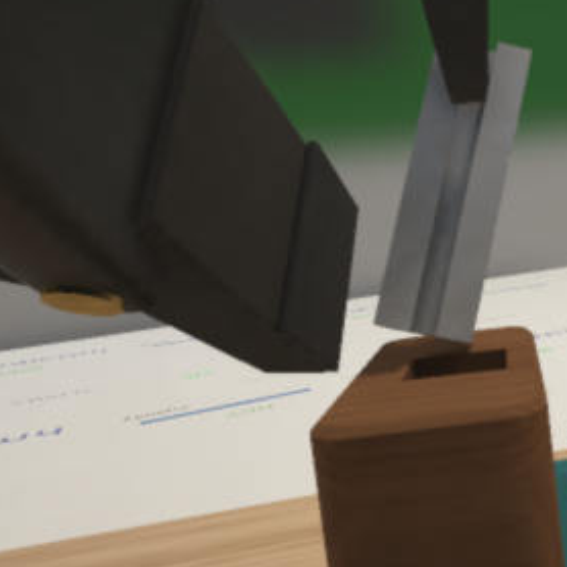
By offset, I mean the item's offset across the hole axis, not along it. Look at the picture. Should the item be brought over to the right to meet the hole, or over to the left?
right
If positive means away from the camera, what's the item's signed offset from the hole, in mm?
+8.4 mm
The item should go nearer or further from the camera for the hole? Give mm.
Nearer, 8.4 mm.
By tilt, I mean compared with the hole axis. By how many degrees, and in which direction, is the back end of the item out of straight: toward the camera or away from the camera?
11°, away from the camera
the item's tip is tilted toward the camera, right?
yes
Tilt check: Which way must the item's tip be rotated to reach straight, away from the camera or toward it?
The tip must be rotated 11° away from the camera.
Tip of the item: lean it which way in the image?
Right
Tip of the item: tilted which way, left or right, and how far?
18° to the left
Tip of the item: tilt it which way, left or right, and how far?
18° to the right
